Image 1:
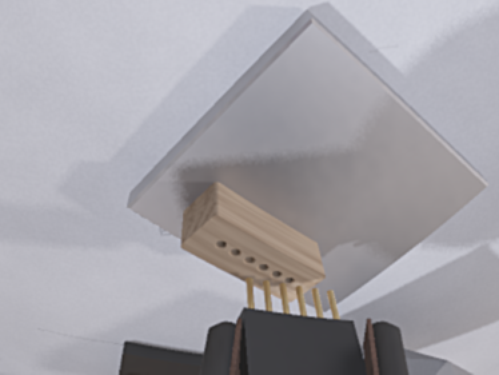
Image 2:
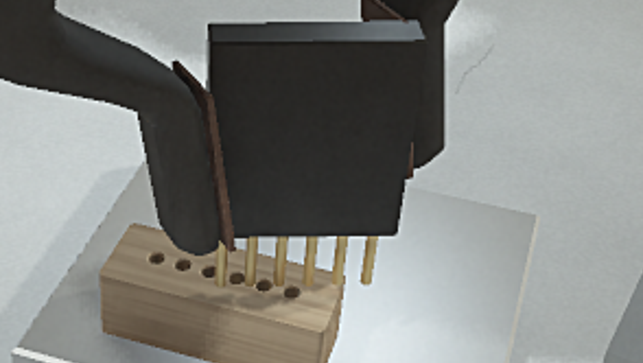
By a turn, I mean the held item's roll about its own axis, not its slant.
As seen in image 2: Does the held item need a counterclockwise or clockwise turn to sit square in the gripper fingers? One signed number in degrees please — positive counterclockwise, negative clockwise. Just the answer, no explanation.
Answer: 23
